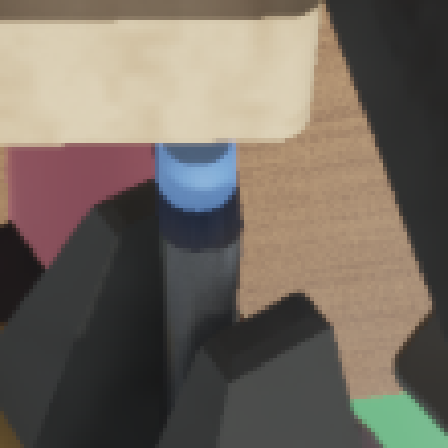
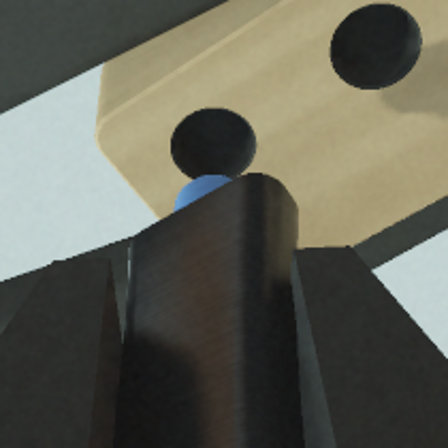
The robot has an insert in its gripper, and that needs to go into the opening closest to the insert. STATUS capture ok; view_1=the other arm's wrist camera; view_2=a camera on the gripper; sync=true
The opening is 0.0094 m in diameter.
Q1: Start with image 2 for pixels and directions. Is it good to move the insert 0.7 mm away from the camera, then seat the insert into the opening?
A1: Not yet. Tilt the insert's back end 4 degrees right, pivoting on its tip. Then make that move, and push it straight in.
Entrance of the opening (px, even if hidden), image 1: (192, 50)
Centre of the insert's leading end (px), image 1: (196, 139)
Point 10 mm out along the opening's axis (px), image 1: (189, 120)
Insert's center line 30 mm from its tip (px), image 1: (197, 327)
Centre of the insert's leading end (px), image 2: (213, 202)
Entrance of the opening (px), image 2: (213, 146)
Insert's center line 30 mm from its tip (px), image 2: (205, 400)
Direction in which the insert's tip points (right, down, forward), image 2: [0.02, -0.64, 0.77]
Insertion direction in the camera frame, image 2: [-0.04, -0.64, 0.77]
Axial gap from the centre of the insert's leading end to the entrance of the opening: 12.9 mm
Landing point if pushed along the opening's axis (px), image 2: (209, 141)
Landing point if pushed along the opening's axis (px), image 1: (200, 51)
